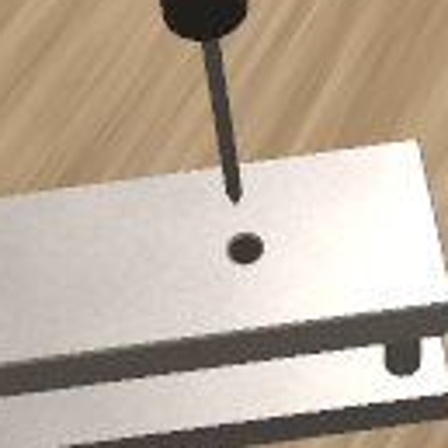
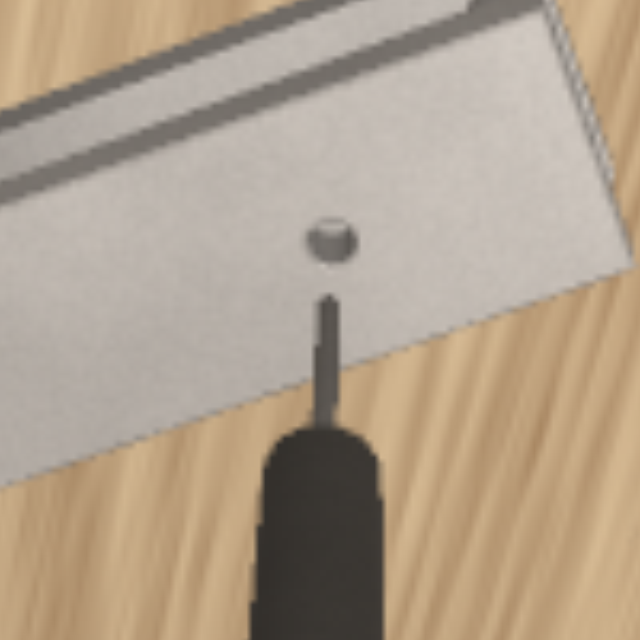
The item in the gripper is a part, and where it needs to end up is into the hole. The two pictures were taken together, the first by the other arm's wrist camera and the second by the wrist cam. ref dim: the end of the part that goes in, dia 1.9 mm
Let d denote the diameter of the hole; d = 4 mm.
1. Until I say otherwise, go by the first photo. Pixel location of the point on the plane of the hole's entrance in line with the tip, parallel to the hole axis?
(243, 251)
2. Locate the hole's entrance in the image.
(245, 248)
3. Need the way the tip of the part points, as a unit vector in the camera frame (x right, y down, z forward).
[0.07, 0.60, 0.80]
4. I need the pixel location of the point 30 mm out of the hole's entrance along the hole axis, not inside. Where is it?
(221, 101)
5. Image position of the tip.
(236, 205)
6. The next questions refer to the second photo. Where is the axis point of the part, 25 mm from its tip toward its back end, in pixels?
(324, 418)
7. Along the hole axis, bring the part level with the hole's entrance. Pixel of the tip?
(331, 249)
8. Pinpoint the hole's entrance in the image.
(331, 244)
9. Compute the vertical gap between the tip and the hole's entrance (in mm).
10.4
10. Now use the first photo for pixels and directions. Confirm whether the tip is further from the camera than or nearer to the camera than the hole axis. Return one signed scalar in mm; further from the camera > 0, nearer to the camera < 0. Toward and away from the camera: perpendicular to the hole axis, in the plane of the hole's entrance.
-0.4
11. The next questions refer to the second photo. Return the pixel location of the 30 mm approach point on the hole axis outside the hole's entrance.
(325, 383)
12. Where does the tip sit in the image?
(329, 294)
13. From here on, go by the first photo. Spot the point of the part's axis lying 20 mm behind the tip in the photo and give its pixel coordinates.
(220, 102)
